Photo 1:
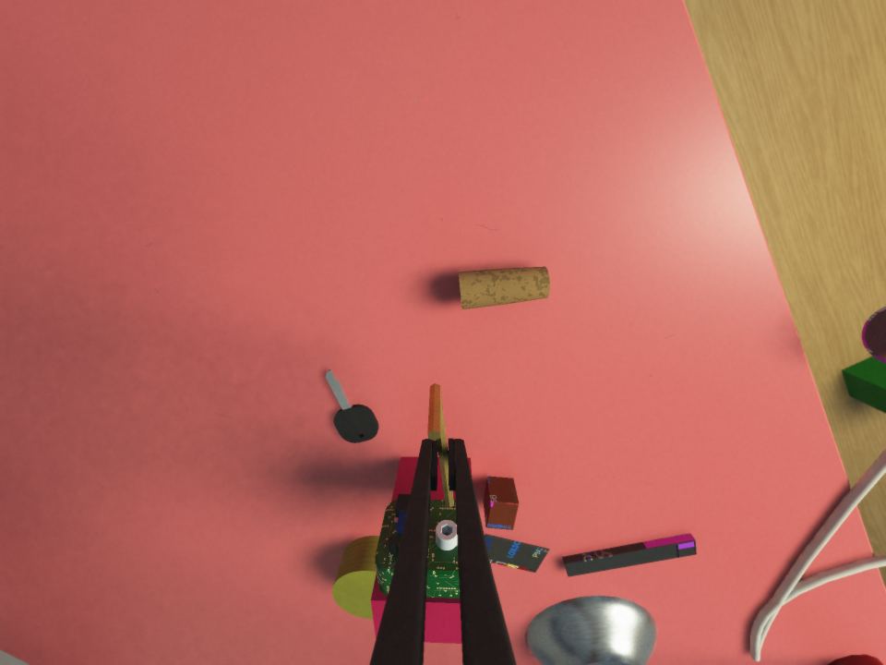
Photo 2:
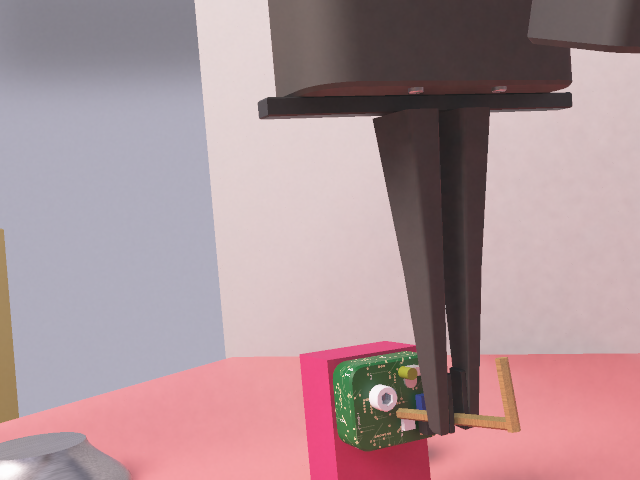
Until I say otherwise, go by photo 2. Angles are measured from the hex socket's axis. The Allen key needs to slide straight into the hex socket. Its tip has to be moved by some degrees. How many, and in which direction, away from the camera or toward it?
3 degrees, away from the camera.

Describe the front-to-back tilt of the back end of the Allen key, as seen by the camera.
Leaning away from the camera

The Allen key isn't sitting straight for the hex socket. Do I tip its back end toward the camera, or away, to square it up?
Toward

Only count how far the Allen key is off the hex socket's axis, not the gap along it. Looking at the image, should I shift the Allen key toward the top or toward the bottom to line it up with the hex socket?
Shift it toward the top of the image.

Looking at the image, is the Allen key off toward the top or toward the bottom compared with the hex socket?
It's off toward the bottom of the image.

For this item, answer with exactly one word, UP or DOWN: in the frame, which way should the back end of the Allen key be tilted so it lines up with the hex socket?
DOWN
